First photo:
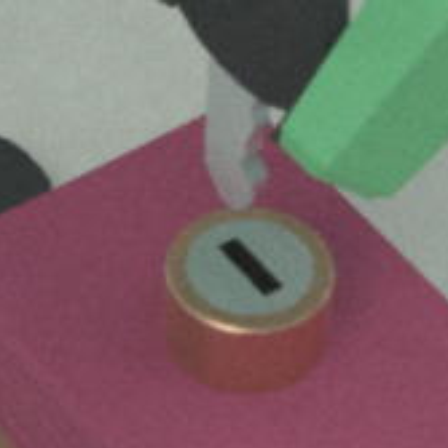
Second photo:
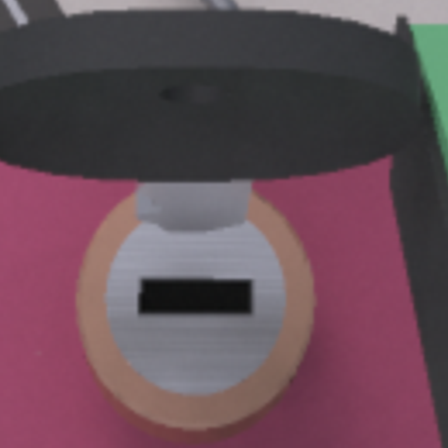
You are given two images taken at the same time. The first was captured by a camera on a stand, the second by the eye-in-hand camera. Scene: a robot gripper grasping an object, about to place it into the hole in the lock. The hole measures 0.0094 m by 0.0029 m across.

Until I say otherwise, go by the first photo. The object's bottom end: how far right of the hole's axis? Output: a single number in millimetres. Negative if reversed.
-2.1
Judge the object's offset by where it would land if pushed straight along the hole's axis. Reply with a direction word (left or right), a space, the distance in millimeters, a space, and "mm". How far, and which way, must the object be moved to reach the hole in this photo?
right 2.1 mm
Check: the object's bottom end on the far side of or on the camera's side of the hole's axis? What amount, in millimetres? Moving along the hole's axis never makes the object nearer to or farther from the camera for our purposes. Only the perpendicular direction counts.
camera's side, 3.0 mm
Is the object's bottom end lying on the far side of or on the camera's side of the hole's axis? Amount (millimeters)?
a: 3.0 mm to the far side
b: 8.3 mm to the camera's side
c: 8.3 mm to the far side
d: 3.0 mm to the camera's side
d
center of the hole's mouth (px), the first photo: [250, 266]
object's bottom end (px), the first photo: [236, 200]
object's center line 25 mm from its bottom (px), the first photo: [245, 27]
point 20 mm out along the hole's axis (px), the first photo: [258, 141]
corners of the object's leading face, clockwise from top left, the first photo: [220, 197], [236, 188], [251, 203], [235, 211]
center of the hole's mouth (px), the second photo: [195, 296]
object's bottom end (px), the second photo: [185, 216]
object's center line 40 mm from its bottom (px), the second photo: [193, 71]
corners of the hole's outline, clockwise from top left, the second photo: [139, 277], [252, 278], [253, 316], [138, 314]
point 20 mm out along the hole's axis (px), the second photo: [199, 248]
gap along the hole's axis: 13.8 mm
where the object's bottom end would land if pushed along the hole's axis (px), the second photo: [184, 251]
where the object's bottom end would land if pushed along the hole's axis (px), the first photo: [231, 285]
